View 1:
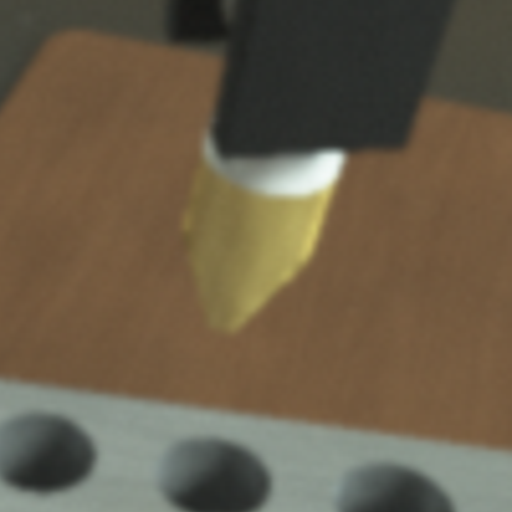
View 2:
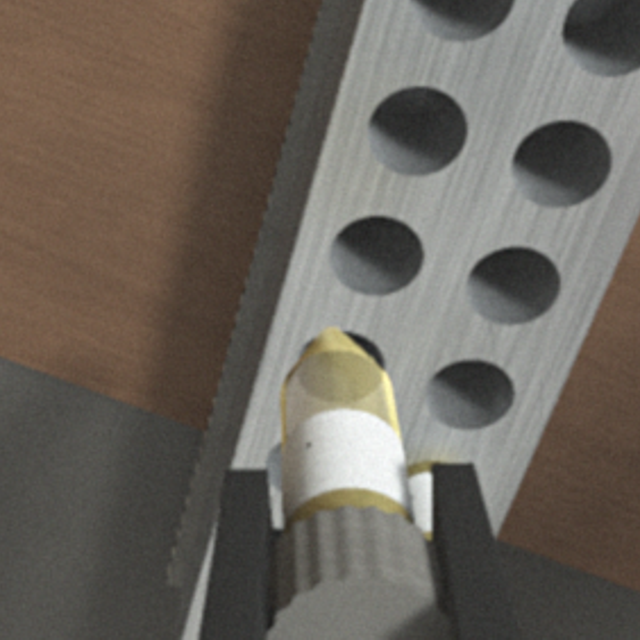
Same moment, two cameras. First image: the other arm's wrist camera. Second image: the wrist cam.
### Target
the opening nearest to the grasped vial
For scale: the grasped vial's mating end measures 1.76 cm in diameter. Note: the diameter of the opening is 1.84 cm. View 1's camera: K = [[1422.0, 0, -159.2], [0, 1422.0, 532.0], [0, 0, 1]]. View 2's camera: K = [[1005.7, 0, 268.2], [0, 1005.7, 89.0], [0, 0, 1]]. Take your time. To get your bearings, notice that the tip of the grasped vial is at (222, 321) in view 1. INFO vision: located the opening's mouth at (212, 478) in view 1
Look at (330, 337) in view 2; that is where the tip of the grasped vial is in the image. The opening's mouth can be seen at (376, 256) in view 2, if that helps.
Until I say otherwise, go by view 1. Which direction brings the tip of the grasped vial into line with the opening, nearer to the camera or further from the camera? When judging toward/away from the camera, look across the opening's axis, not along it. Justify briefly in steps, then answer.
View 1: tip at (222, 321), opening at (212, 478)
View 2: tip at (330, 337), opening at (376, 256)
Let g be the gap along the axis, d the offset away from view 1's camera, and s the offset to the right in view 1
s ≈ -3.9 mm
In view 1 it looks 23.2 mm out along the axis: 0.71 g + 0.71 d + 0.01 s = 23.2
In view 2 it looks 12.9 mm out along the axis: 0.54 g - 0.37 d - 0.75 s = 12.9
Solving: g = 24.3 mm, d = 8.5 mm
Answer: Nearer
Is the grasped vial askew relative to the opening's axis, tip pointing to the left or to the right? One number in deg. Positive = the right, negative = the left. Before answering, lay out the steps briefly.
Tip at (222, 321)
20 mm back along its center line: (253, 214)
If it were straight, that would be at (246, 211)
The difference has a component of 7.2 px to the right
At about 7.35 px/mm, that's 7.2 / 7.35 = 1.0 mm
Its tail end leans asin(1.0 / 20) = 3° that way, so its tip points to the left
Answer: -3
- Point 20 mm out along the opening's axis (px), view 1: (235, 384)
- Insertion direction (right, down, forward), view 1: [0.03, 0.66, 0.75]
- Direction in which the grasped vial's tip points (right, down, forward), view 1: [-0.01, 0.64, 0.77]
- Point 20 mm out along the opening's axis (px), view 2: (383, 319)
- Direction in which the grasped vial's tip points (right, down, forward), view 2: [0.00, -0.36, 0.93]
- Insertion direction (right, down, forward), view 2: [0.04, -0.40, 0.92]
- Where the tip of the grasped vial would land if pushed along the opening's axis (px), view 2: (327, 260)
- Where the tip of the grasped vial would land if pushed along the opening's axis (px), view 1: (196, 436)
